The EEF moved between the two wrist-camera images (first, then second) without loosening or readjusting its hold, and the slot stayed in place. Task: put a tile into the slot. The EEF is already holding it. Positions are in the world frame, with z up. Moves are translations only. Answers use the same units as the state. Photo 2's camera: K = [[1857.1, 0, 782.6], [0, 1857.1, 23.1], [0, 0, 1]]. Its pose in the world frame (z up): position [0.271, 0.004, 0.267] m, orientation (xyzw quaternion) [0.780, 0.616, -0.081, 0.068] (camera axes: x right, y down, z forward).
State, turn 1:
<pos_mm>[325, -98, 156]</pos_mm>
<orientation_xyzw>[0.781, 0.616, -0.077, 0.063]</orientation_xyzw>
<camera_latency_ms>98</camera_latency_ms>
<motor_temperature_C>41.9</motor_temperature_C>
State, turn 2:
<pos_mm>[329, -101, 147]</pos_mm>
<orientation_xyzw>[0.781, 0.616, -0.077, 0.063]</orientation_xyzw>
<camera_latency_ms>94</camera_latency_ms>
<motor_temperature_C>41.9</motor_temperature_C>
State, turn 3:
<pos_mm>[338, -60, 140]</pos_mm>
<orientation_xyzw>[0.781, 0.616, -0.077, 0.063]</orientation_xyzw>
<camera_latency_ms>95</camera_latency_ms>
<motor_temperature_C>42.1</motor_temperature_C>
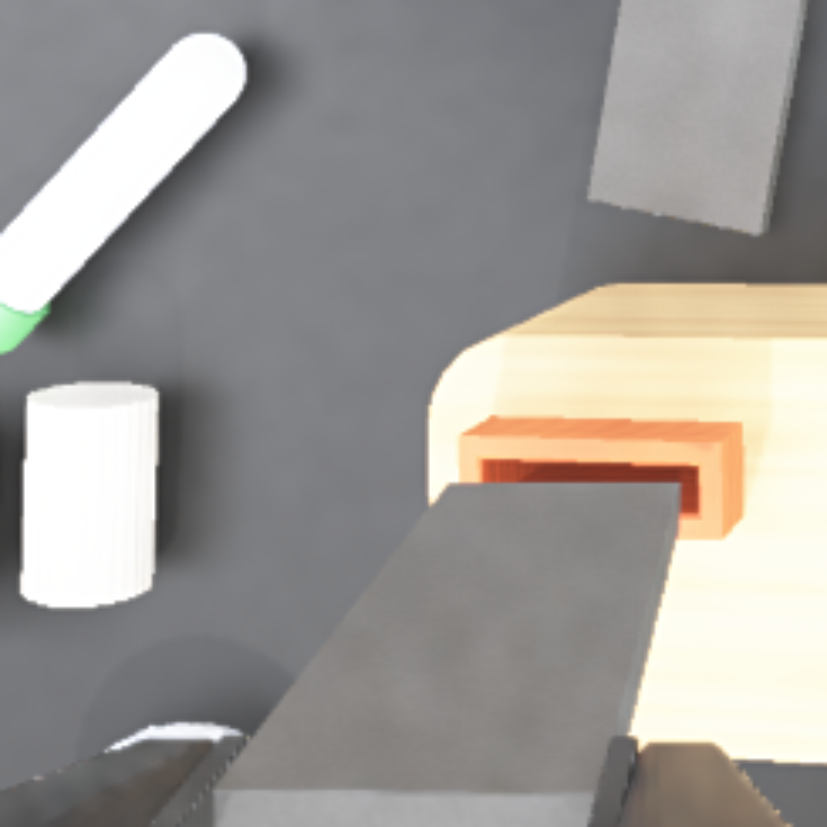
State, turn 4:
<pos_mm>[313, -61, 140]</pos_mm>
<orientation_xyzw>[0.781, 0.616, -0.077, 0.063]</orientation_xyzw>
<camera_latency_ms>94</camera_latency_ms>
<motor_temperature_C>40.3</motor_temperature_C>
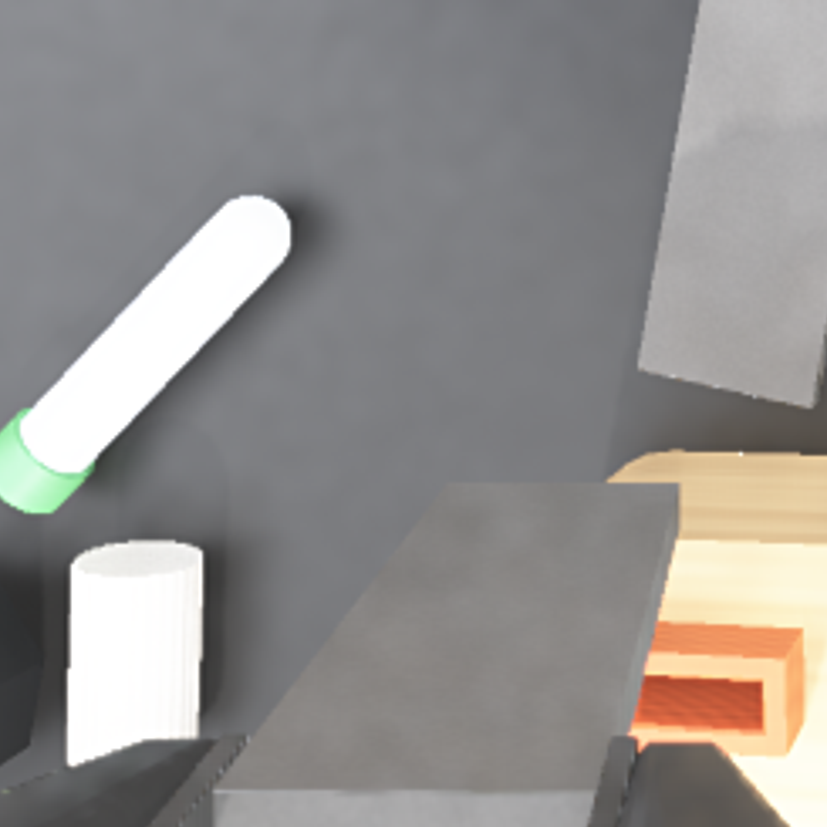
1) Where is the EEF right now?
[313, -61, 140]

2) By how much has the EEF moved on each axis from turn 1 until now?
[-12, 37, -16]
